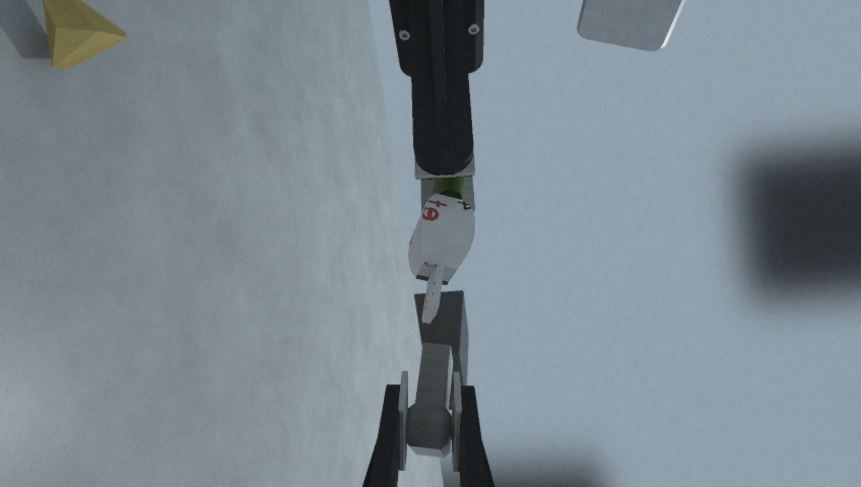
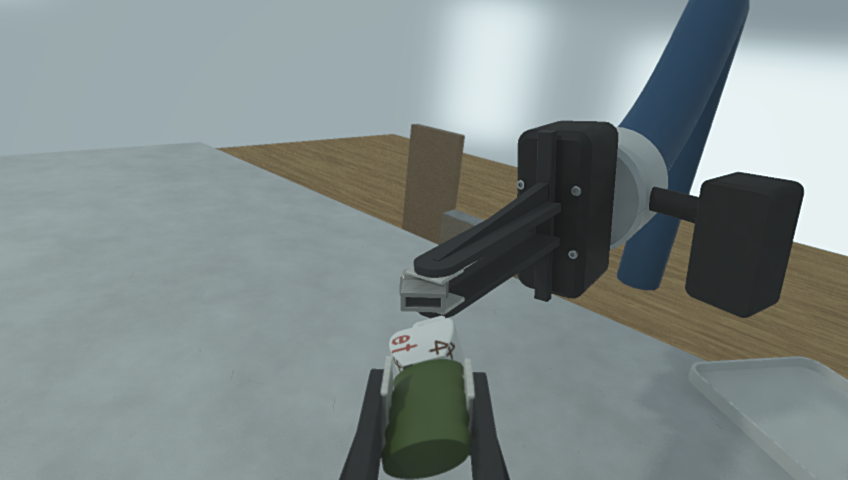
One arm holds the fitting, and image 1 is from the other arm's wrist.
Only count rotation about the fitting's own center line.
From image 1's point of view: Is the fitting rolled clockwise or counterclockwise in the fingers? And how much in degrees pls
Clockwise, 18°
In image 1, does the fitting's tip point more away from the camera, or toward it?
Toward
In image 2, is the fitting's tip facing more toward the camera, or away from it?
Away
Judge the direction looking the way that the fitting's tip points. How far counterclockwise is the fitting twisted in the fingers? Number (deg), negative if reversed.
18
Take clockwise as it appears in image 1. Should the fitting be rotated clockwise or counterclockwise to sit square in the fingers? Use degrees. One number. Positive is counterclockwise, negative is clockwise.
18
